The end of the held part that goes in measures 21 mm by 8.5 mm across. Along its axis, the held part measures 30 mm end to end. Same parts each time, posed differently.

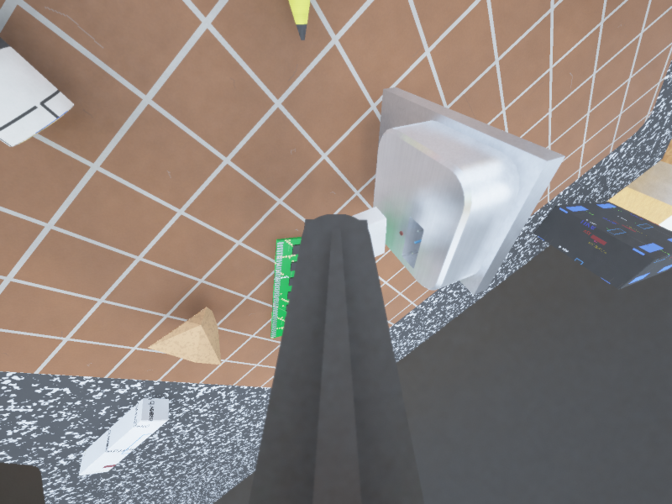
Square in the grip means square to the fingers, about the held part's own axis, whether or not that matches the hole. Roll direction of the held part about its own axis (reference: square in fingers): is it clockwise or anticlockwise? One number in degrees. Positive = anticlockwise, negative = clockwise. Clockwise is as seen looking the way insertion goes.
0
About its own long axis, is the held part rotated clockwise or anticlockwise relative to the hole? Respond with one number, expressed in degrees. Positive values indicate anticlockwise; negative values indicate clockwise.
-4
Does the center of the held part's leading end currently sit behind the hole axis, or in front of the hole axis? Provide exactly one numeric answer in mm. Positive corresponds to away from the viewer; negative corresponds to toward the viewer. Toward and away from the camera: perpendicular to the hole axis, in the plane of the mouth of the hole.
7.3
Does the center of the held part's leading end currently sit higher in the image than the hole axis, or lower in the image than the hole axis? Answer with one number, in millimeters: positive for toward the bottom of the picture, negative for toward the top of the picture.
-9.0
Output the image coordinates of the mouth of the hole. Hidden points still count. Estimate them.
(411, 243)
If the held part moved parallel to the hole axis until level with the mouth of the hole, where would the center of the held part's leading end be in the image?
(396, 225)

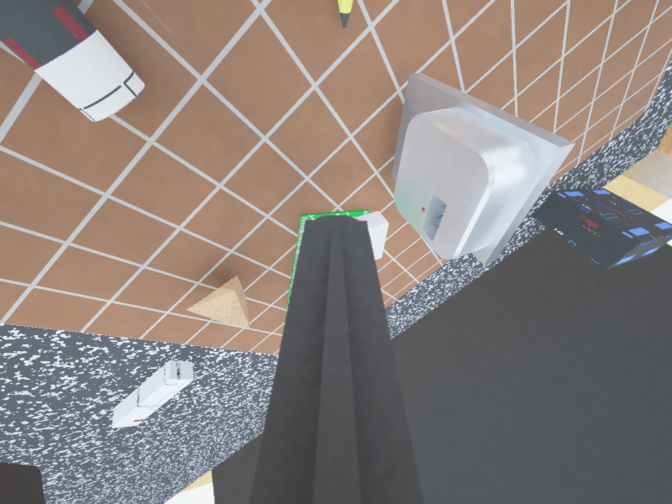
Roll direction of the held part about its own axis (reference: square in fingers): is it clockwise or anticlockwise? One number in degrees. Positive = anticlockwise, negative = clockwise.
0
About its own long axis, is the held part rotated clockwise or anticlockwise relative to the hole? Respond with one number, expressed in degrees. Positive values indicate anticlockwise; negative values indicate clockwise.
0
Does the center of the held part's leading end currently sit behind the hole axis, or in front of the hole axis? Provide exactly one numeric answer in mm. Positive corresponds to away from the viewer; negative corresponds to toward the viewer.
0.0
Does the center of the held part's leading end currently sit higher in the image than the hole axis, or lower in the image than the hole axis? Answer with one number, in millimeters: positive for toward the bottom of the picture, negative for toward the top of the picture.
0.0
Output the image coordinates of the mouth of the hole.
(433, 218)
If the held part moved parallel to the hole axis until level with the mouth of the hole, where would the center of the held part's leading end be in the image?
(433, 218)

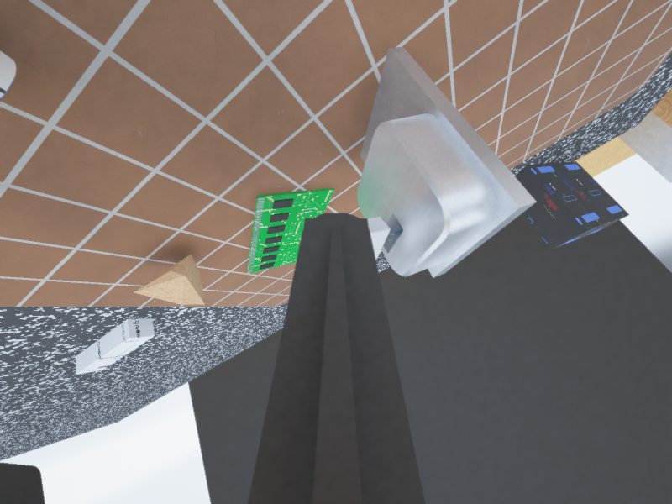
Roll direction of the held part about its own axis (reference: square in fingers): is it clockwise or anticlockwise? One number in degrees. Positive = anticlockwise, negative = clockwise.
-4
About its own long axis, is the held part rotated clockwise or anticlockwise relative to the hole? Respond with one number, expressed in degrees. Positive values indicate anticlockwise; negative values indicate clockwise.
14
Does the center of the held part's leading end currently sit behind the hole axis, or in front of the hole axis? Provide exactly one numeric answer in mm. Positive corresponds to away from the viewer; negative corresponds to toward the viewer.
2.1
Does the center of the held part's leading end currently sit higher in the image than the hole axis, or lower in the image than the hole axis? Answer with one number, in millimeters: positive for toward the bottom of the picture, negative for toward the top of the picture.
0.7
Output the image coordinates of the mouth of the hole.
(390, 234)
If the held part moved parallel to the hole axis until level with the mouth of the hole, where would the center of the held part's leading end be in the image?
(388, 236)

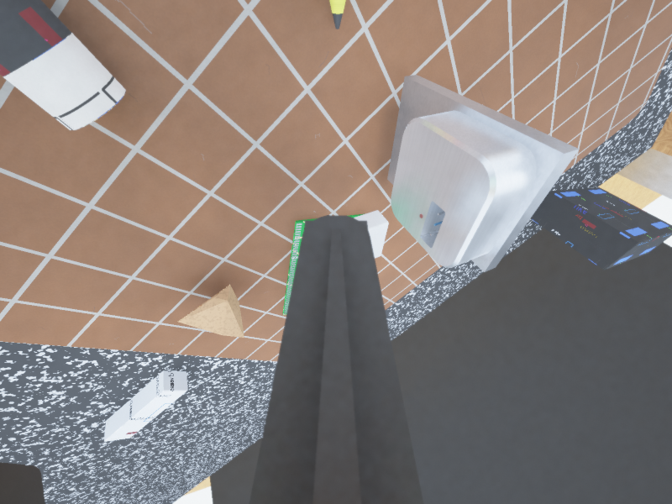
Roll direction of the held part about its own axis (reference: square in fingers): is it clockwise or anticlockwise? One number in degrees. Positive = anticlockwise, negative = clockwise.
-2
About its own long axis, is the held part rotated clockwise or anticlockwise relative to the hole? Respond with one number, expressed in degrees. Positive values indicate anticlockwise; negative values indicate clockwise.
-2
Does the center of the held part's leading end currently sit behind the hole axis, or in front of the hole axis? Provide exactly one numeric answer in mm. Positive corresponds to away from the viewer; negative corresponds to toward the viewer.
3.6
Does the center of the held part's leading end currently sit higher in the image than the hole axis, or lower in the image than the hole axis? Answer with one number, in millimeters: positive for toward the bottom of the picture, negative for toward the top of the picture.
-3.8
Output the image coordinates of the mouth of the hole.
(431, 225)
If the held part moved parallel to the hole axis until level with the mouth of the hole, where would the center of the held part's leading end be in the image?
(424, 219)

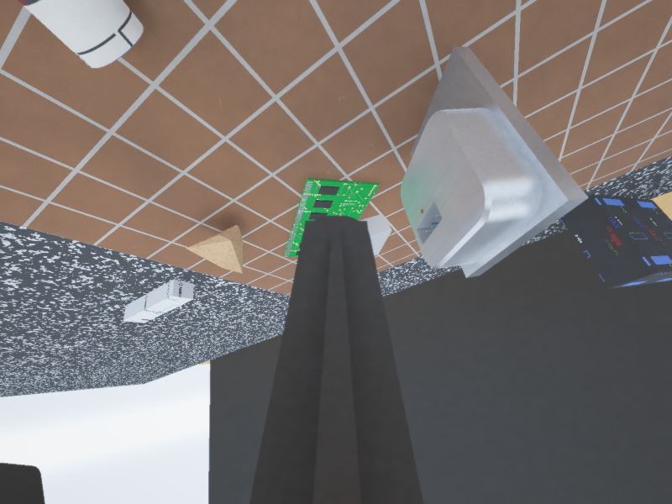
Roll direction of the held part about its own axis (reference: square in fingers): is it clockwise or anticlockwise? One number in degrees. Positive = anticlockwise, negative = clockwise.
-16
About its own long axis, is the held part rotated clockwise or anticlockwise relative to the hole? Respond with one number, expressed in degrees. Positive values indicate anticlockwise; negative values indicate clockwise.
-1
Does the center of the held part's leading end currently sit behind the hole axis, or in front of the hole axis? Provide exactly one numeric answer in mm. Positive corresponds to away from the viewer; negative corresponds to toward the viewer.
-1.0
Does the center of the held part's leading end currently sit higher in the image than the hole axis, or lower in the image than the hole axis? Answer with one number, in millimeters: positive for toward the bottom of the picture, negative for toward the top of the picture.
1.9
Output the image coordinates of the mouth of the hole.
(428, 224)
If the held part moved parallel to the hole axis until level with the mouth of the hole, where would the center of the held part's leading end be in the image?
(429, 228)

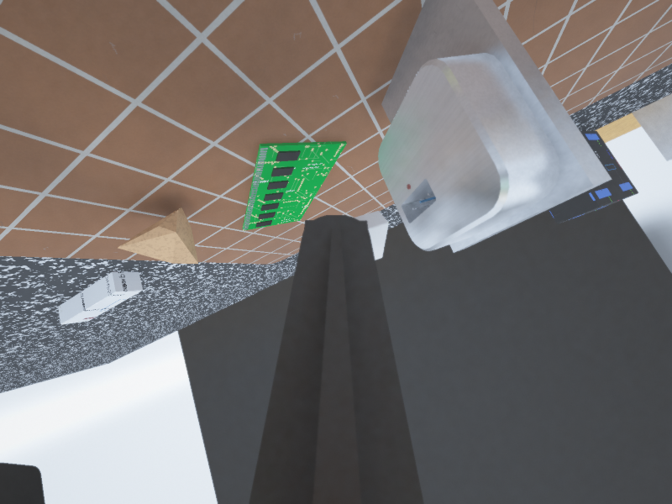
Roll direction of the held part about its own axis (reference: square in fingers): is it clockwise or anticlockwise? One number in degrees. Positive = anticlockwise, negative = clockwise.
0
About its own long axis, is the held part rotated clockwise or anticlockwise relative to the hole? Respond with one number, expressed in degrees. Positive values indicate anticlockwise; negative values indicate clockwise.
27
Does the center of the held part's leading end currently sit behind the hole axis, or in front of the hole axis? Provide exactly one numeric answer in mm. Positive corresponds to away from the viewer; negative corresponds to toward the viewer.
14.1
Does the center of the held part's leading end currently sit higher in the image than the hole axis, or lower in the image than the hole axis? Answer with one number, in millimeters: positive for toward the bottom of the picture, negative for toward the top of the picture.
8.1
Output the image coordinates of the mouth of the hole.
(416, 202)
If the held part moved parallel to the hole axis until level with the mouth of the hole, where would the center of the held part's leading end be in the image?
(403, 227)

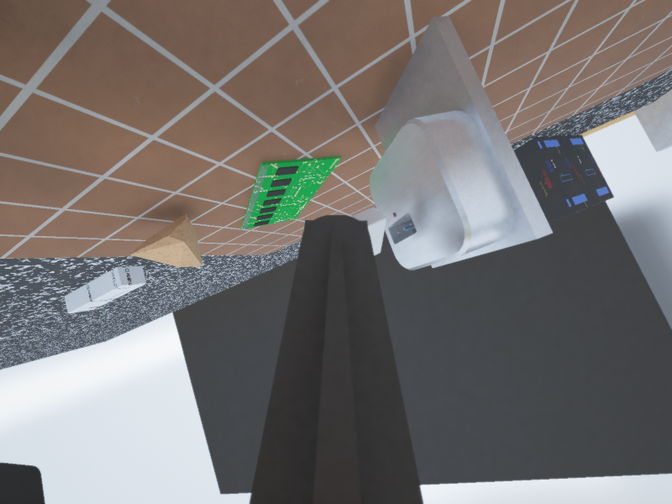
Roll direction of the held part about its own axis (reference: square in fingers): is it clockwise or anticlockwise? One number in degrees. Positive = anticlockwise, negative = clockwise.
0
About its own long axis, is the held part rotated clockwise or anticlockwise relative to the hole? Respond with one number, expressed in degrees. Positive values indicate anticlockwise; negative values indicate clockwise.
32
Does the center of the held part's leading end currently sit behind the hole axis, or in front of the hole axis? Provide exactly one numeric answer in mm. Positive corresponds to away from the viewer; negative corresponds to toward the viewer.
0.3
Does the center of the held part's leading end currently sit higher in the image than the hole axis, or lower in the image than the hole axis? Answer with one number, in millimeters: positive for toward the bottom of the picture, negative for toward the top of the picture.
-2.7
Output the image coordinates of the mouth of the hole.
(401, 229)
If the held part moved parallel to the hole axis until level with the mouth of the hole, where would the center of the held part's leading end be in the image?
(399, 224)

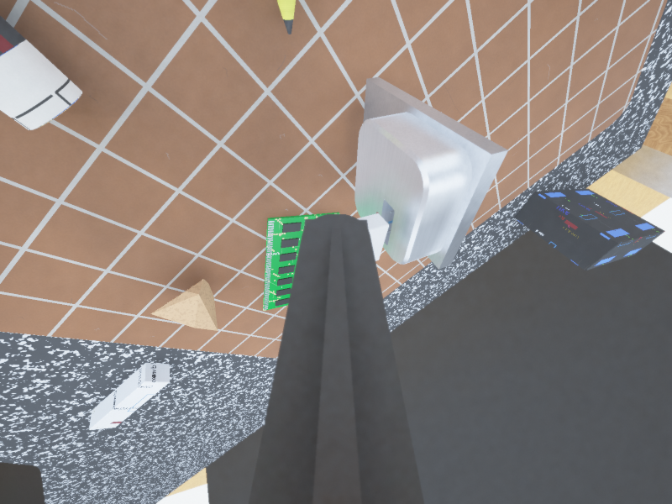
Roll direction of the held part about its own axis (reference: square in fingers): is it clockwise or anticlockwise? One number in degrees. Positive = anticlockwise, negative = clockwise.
0
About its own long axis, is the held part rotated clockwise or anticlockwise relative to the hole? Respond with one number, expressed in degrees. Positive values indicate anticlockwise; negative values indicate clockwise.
0
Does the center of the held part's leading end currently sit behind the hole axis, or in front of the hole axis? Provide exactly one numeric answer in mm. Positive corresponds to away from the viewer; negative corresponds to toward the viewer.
-3.8
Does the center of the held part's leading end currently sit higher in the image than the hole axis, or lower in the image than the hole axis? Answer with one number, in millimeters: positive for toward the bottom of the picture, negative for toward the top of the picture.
5.0
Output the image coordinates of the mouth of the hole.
(385, 223)
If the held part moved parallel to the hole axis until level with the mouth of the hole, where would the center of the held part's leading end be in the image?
(393, 232)
